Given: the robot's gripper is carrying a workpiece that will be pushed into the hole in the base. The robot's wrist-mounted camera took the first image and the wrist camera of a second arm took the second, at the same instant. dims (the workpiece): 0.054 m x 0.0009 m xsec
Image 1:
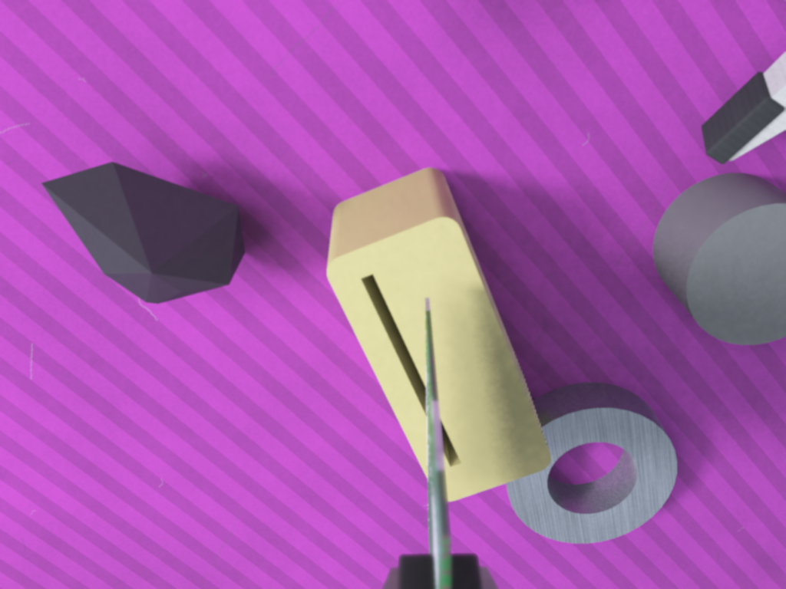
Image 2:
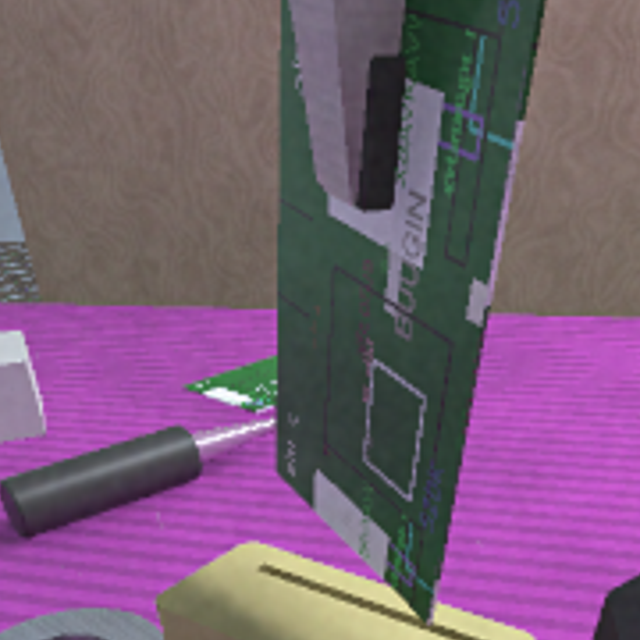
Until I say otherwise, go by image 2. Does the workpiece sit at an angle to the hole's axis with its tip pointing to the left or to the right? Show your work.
Tip at (346, 541)
50 mm back along its center line: (369, 257)
If it were straight, that would be at (325, 246)
The difference has a component of 43.0 px to the right
At about 6.74 px/mm, that's 43.0 / 6.74 = 6.4 mm
Its rear end leans asin(6.4 / 50) = 7° that way, so its tip points to the left
Answer: Left
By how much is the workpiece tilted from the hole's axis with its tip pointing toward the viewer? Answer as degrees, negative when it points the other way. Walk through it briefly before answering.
If it were straight, the workpiece would be seen about 62° from end-on
It's seen about 55° from end-on
Its rear end leans 62 - 55 = 7° toward the viewer, so its tip points away from the viewer
Answer: -7
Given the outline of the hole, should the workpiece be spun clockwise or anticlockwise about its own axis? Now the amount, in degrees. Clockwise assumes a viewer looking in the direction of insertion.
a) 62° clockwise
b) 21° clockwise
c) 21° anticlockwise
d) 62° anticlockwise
c
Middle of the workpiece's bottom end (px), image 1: (428, 416)
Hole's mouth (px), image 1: (414, 376)
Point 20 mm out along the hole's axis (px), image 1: (419, 427)
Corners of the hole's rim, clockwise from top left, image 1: (360, 278), (372, 273), (461, 463), (450, 467)
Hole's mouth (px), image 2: (364, 603)
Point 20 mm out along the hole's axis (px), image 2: (359, 511)
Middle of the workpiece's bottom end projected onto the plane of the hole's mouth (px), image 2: (350, 604)
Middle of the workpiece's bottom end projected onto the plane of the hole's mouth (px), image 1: (424, 381)
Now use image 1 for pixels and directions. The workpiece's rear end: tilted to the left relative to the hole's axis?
Yes
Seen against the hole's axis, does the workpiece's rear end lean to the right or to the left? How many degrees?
2° left
